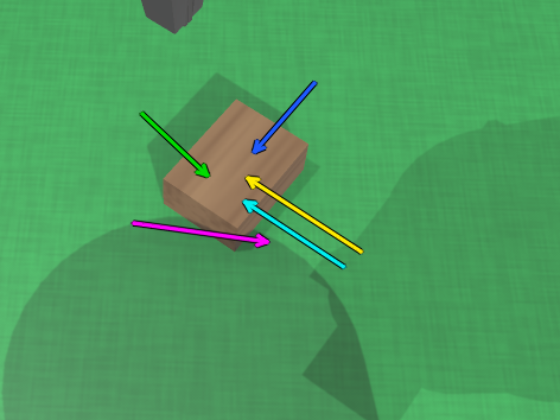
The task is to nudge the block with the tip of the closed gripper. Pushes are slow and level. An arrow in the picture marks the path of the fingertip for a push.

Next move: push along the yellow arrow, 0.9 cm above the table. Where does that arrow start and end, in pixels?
From (361, 251) to (247, 178)

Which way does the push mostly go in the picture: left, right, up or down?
left

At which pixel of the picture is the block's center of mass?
(235, 174)

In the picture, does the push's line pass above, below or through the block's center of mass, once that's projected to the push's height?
Through it

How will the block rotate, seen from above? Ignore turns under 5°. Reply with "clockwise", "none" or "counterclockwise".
none
